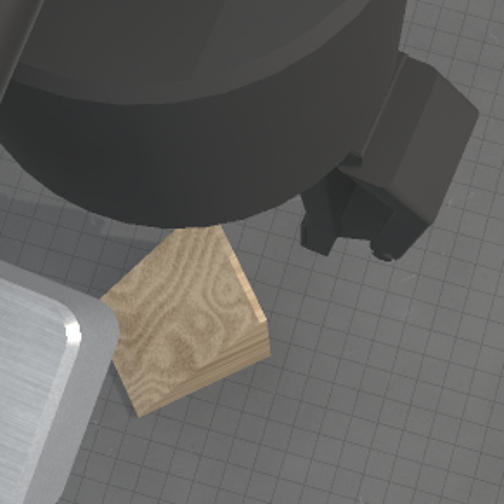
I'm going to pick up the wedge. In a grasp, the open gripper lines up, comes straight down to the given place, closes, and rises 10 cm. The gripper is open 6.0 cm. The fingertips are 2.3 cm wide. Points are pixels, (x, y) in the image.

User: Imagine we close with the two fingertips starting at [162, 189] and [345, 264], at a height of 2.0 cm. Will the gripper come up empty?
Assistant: Yes.
